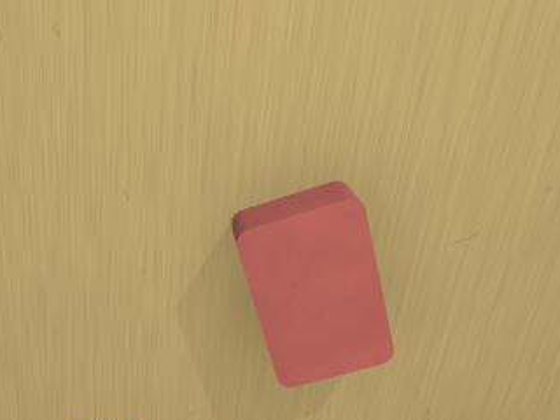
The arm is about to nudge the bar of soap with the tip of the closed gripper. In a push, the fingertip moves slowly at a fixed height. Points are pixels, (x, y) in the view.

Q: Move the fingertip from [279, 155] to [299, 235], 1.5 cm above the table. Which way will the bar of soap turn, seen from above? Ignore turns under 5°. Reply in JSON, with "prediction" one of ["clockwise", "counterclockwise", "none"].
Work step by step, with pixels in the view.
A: In the view, it goes mostly down.
The center of mass is at [312, 288].
The push's line passes through the center of mass.
Pushing down, through the center of mass, slides it with almost no turn.
Answer: {"prediction": "none"}
